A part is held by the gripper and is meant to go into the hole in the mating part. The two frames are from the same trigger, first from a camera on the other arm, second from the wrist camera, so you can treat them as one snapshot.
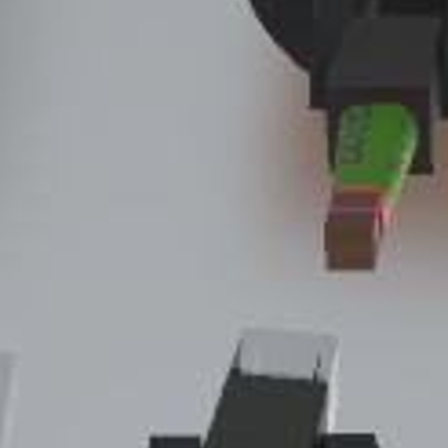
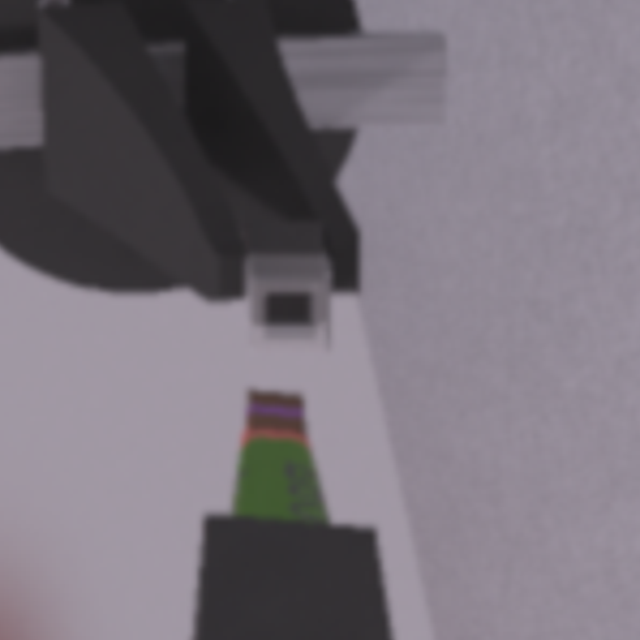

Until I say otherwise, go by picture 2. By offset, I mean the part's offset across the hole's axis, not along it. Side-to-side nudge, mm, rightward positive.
3.1 mm
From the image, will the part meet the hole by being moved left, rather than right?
No
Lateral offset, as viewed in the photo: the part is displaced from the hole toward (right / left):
Left
